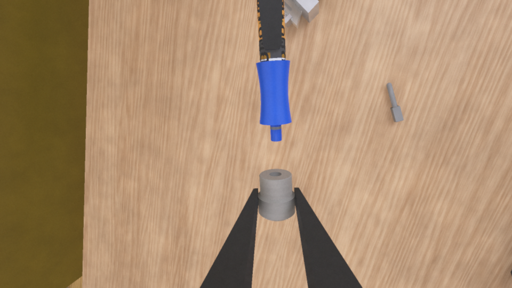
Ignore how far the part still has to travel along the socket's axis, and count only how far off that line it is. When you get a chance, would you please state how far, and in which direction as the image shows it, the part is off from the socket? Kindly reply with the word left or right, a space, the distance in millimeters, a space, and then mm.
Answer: right 1.2 mm
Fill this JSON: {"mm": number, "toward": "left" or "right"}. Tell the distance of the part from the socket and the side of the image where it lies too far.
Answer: {"mm": 1.2, "toward": "right"}
